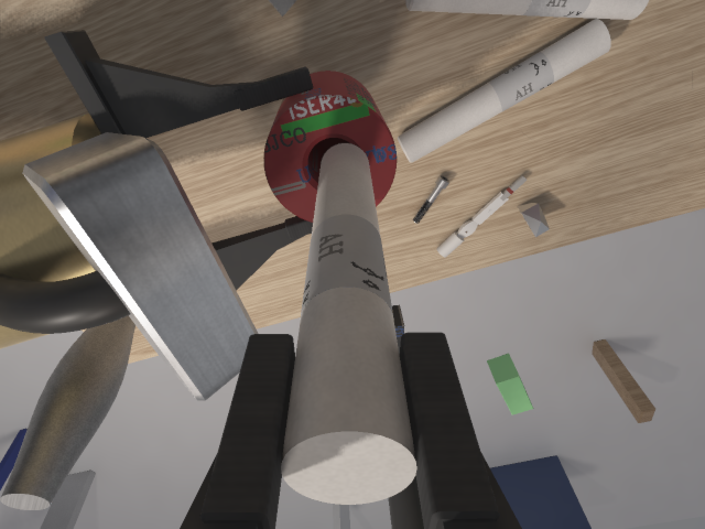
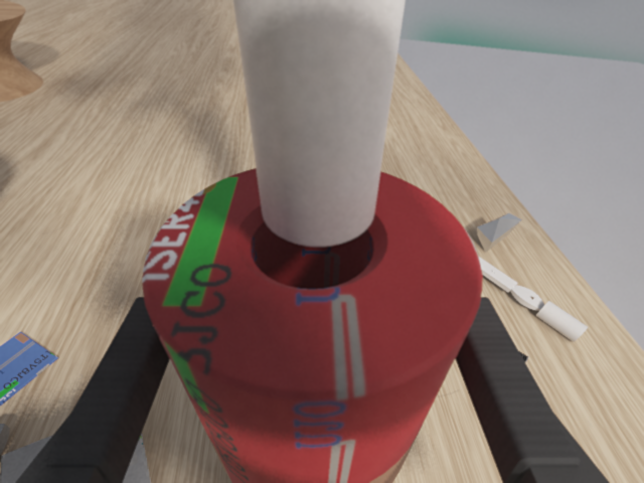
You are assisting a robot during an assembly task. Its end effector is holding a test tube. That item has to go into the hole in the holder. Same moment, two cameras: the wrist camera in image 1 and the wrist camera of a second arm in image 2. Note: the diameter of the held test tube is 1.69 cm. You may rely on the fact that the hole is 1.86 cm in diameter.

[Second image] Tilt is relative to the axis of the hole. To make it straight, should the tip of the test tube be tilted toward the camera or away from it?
The tip should be tilted 3° toward the camera.
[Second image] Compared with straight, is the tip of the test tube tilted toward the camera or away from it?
The tip is tilted 3° away from the camera.
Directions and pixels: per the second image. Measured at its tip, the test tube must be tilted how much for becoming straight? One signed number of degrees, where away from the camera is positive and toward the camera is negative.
-3°
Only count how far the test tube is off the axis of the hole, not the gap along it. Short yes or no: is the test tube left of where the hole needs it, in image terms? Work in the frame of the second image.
No
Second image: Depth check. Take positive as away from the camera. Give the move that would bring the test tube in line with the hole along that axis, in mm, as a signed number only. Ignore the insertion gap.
-3.7
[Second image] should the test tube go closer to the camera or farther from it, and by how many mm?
closer to the camera, 3.7 mm
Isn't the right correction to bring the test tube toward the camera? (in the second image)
Yes
